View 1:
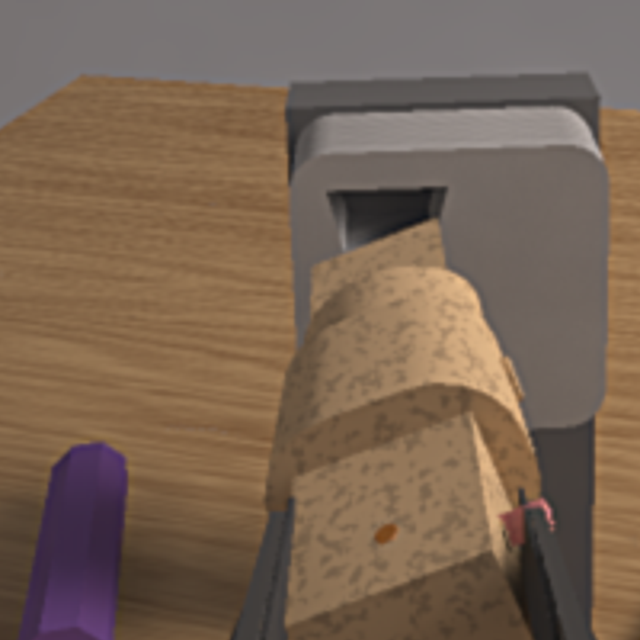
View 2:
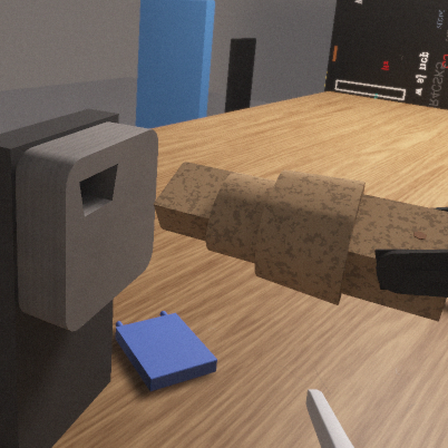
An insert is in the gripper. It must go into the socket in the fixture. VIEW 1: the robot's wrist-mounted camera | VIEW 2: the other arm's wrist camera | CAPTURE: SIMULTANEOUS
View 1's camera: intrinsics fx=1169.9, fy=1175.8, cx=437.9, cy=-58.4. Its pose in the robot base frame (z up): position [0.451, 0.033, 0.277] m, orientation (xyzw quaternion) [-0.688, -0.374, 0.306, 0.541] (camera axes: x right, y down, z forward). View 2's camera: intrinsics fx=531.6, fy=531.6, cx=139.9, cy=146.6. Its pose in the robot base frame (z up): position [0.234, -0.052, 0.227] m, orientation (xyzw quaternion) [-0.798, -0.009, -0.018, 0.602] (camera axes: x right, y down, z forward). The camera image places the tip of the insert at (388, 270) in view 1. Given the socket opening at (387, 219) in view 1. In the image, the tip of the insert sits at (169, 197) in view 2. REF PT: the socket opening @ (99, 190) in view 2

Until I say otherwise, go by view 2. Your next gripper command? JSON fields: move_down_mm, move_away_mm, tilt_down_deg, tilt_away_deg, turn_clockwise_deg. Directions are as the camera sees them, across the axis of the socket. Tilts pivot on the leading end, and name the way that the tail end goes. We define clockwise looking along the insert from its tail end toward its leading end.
{"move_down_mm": 4.1, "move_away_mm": 2.0, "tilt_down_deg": -1, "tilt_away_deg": -2, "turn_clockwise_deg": 20}
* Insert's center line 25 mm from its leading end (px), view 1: (392, 337)
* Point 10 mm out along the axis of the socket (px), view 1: (388, 239)
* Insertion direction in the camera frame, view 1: [-0.05, -0.23, 0.97]
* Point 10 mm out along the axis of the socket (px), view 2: (119, 195)
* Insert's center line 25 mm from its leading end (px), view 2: (230, 212)
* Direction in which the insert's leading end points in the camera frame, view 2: [-0.89, -0.19, 0.42]
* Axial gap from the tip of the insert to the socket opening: 33.0 mm
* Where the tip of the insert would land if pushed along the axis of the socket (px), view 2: (99, 180)
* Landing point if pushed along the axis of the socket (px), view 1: (386, 202)
